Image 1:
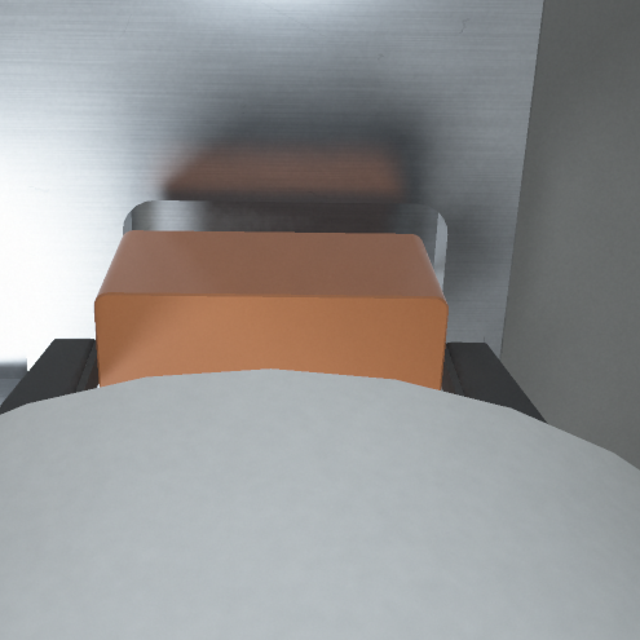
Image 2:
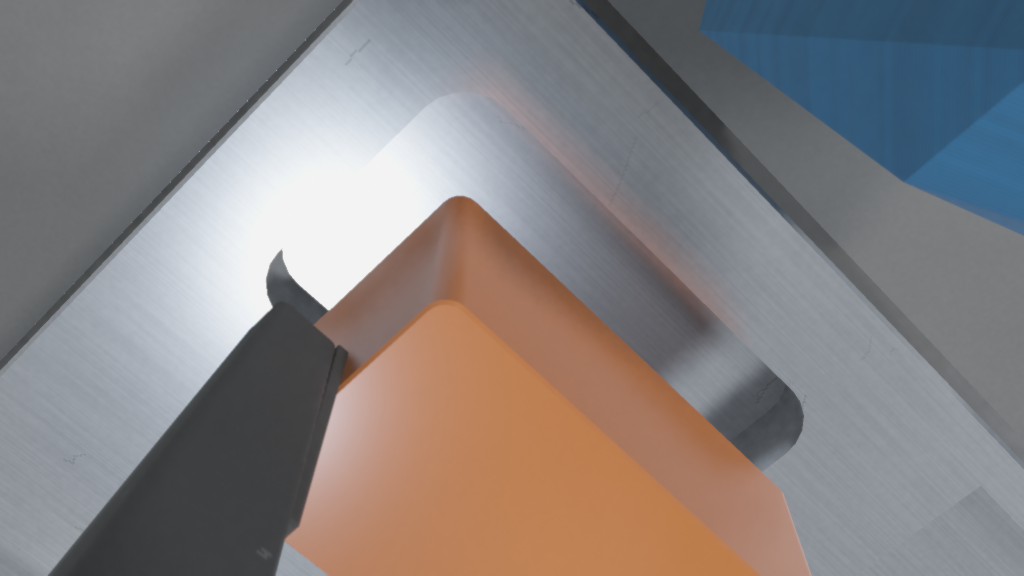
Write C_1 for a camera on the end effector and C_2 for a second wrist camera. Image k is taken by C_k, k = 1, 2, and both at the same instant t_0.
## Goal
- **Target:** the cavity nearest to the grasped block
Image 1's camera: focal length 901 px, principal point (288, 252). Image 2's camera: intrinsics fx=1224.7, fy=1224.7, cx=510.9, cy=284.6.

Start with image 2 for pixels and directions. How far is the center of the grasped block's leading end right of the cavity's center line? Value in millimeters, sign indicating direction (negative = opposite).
-0.2
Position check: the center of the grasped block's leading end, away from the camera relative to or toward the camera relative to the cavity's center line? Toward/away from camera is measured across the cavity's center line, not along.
Away
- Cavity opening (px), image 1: (284, 291)
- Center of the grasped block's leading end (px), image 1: (271, 304)
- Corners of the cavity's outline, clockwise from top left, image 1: (120, 199), (450, 204), (434, 375), (130, 372)
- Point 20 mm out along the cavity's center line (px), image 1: (285, 344)
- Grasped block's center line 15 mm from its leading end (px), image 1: (271, 347)
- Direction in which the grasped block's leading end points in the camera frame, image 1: [-0.01, -0.38, 0.92]
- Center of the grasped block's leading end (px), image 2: (540, 431)
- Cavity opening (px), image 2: (540, 356)
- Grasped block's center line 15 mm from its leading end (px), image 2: (542, 514)
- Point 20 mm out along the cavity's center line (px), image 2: (543, 451)
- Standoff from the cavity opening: 10.6 mm
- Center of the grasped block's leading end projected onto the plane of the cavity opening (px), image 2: (539, 383)
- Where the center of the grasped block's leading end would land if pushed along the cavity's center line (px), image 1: (272, 279)
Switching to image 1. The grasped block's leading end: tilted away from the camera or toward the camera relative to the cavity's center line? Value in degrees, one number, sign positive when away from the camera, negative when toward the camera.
0
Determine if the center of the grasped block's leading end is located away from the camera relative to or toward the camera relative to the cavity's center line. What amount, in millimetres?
Toward, 2.5 mm
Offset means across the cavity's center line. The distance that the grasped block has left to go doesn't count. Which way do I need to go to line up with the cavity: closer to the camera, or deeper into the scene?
Deeper into the scene.
